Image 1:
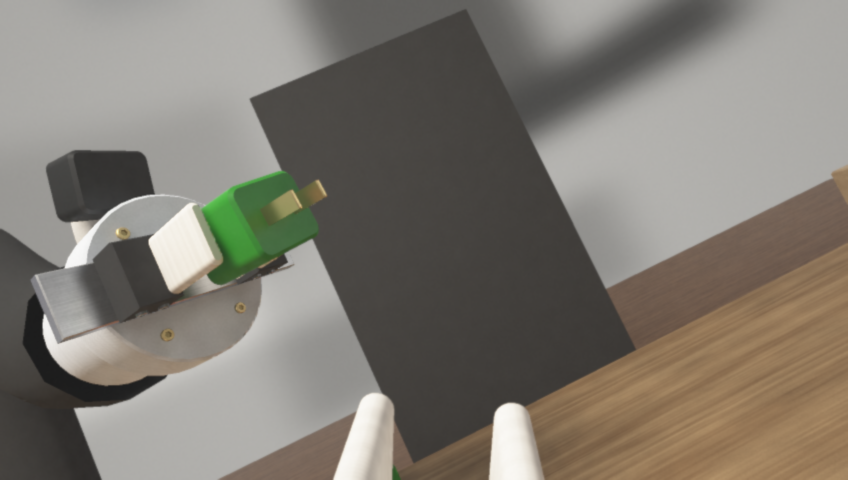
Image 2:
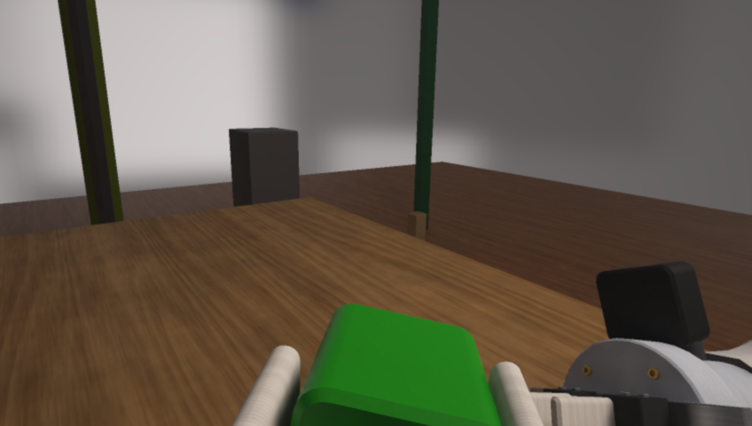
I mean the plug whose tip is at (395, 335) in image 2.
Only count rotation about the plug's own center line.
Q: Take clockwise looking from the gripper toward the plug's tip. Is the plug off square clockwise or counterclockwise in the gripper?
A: clockwise

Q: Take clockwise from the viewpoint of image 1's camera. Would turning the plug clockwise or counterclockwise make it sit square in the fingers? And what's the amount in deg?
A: clockwise, 9°

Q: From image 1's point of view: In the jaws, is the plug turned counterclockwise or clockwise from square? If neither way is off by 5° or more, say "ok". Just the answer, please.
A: counterclockwise
